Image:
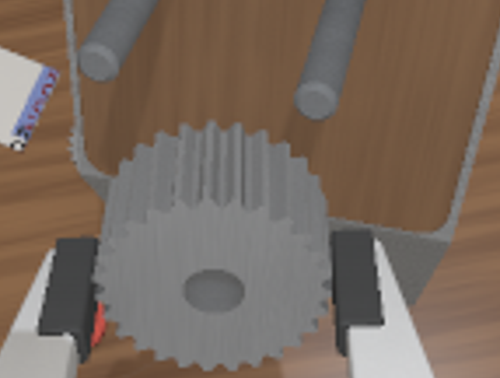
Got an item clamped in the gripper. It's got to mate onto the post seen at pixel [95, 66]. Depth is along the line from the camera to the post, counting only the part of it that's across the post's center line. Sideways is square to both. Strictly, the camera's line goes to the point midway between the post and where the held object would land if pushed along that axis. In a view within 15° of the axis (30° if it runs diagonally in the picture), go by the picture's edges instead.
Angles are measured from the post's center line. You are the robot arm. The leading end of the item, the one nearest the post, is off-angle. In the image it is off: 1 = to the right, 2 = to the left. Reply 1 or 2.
2
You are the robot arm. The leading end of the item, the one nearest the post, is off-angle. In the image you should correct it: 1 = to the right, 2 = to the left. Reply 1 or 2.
1
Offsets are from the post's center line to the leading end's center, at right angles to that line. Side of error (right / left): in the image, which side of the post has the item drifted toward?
Right
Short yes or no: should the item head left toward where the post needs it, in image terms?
Yes
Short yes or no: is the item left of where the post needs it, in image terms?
No
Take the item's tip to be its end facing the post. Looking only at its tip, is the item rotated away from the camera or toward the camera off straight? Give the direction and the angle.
Away from the camera, 6°
